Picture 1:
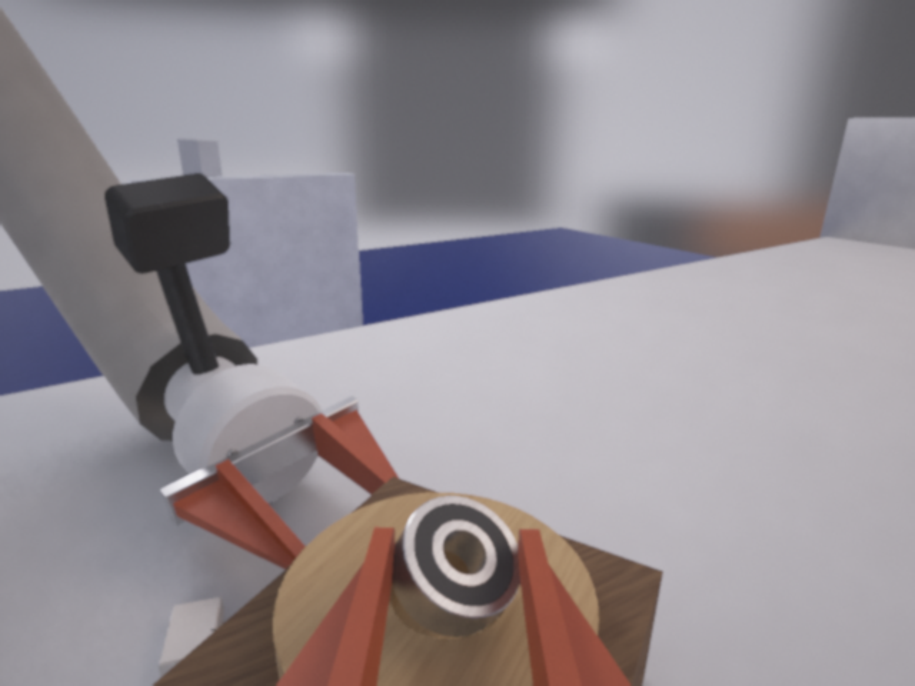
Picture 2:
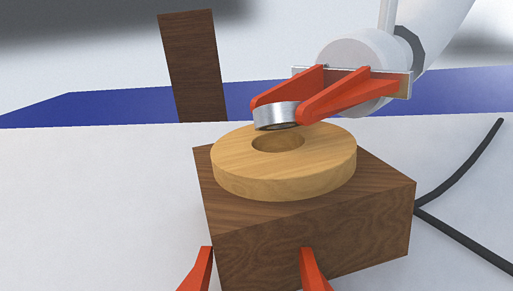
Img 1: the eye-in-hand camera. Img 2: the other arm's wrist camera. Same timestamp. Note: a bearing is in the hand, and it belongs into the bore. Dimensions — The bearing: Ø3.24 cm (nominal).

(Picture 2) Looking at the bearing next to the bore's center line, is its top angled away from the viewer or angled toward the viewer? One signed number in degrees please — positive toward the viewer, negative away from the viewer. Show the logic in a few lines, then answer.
If it were straight, the bearing would be seen about 70° from end-on
It's seen about 98° from end-on
Its top leans 98 - 70 = 28° away from the viewer, so its lower end points toward the viewer
So: -28

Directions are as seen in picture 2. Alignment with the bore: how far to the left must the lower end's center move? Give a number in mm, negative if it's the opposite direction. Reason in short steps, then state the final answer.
Lower end at (280, 126), bore at (278, 141)
Gap along the axis ≈ 8.5 mm
Pushed straight in, it lands at (281, 139)
Its miss has a component of 3.9 px to the right
Scale that way ≈ 1.61 px/mm
Offset = 3.9 / 1.61 = 2.4 mm
So: 2.4

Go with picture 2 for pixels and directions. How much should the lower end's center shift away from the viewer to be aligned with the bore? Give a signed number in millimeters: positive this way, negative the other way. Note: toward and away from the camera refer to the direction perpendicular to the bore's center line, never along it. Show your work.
Picture 2: lower end at (280, 126), bore at (278, 141)
Picture 1: lower end at (448, 572), bore at (448, 587)
Let g be the gap along the axis, d the offset away from picture 2's camera, and s the offset to the right in picture 2
s ≈ 2.4 mm
In picture 2 it looks 8.7 mm out along the axis: 0.92 g + 0.39 d = 8.7
In picture 1 it looks 3.6 mm out along the axis: 0.71 g - 0.52 d - 0.47 s = 3.6
Solving: g = 8.4 mm, d = 2.4 mm
So: -2.4
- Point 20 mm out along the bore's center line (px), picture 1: (449, 529)
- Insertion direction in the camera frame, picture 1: [-0.01, 0.93, 0.36]
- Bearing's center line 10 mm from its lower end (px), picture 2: (278, 110)
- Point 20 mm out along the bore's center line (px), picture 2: (275, 110)
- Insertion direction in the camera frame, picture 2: [0.10, 0.91, 0.40]
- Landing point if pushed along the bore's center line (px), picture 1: (448, 597)

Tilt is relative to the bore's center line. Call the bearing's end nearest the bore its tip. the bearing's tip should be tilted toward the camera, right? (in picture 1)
yes

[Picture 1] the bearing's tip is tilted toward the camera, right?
no
